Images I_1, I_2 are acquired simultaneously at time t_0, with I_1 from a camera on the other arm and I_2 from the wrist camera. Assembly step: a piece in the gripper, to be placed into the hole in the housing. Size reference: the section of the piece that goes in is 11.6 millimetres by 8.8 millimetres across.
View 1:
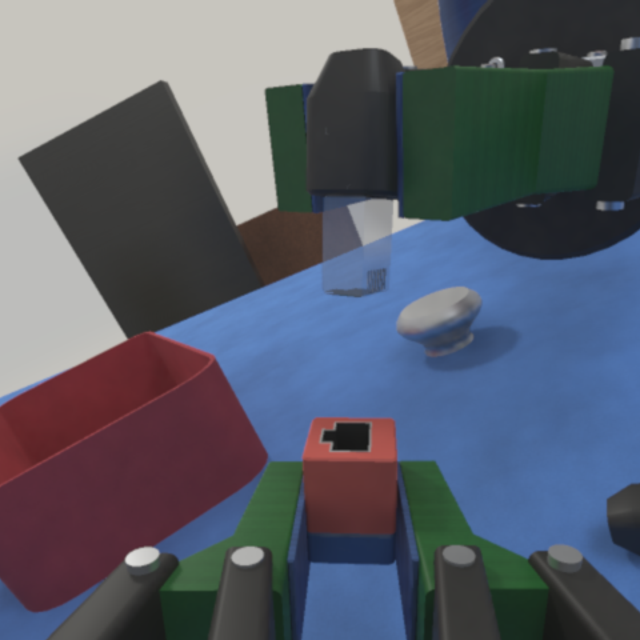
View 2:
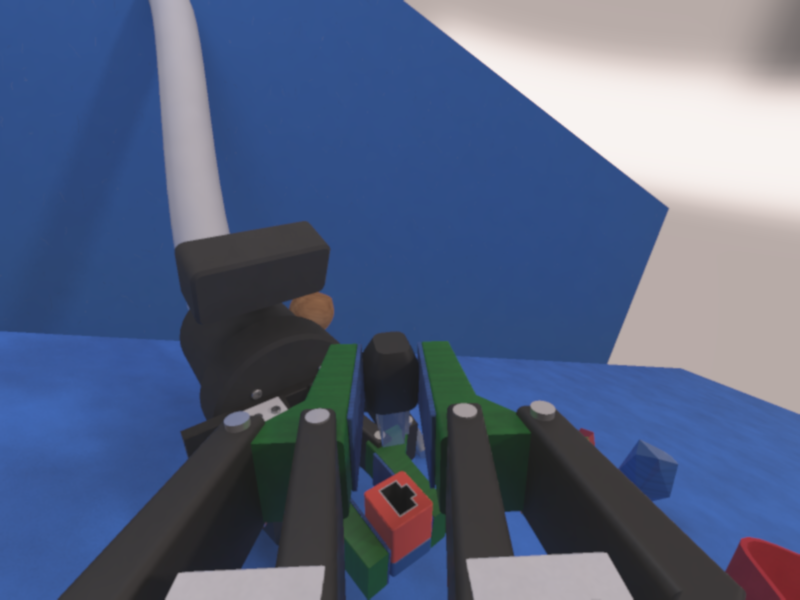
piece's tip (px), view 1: [357, 292]
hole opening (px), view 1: [351, 436]
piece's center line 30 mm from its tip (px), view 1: [364, 90]
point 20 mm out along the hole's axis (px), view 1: [350, 335]
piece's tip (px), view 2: [389, 431]
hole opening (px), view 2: [397, 497]
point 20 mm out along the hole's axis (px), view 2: [397, 453]
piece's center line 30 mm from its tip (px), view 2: [390, 354]
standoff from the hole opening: 28 mm
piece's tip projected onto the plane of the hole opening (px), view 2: [390, 495]
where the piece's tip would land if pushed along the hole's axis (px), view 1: [359, 441]
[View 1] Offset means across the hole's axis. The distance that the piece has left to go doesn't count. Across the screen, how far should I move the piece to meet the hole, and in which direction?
1 mm to the left
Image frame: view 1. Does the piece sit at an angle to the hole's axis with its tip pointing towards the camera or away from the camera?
towards
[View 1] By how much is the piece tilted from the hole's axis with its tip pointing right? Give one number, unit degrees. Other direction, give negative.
-2
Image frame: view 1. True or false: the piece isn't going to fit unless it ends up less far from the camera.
False
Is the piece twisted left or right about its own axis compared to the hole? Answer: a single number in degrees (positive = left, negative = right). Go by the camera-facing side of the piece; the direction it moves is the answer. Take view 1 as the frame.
23
